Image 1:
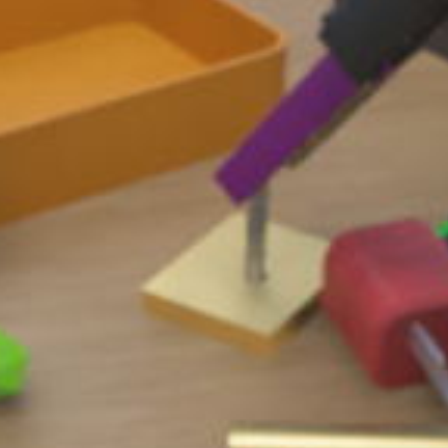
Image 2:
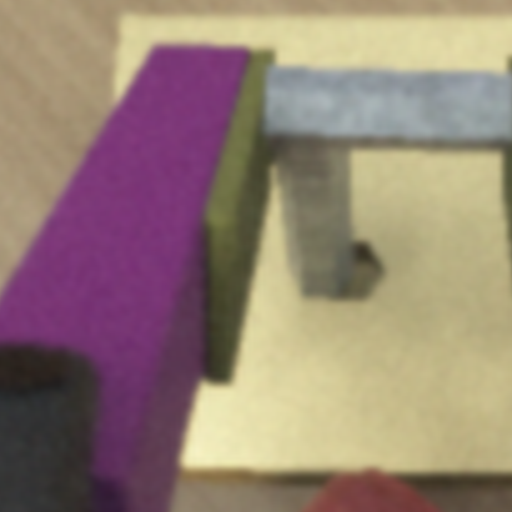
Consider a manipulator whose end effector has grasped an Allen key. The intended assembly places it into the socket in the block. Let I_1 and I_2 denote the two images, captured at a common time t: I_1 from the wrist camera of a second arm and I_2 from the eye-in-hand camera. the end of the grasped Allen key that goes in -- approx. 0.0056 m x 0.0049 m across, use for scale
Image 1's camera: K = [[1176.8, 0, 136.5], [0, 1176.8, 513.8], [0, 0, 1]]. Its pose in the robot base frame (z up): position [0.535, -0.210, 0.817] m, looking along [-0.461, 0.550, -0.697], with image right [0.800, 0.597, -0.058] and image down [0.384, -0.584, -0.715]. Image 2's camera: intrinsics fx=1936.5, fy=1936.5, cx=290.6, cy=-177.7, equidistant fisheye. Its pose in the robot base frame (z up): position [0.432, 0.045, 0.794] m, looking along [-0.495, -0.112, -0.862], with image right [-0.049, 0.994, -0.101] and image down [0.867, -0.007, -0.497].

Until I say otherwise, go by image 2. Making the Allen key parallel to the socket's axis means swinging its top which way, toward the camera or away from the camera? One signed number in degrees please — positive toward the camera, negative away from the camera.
-1
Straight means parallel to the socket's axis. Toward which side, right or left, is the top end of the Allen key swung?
right
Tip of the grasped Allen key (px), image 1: (253, 279)
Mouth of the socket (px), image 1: (257, 276)
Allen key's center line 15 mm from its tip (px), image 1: (256, 230)
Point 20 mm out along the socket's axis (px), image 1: (258, 212)
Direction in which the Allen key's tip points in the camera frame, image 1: [0.02, 0.75, 0.66]
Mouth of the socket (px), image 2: (350, 271)
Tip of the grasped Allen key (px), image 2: (321, 273)
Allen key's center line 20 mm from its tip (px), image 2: (315, 200)
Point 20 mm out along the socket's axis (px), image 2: (331, 197)
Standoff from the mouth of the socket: 0.3 mm
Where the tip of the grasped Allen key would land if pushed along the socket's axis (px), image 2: (321, 274)
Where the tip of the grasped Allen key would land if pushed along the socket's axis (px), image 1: (253, 280)
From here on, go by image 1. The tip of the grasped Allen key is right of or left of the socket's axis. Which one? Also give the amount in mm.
Left, 1.0 mm
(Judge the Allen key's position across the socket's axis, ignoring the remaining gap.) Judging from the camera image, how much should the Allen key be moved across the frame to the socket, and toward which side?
1.0 mm toward the right
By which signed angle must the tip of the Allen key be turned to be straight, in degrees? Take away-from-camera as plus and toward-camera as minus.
+3°
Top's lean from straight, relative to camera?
3° away from the camera.
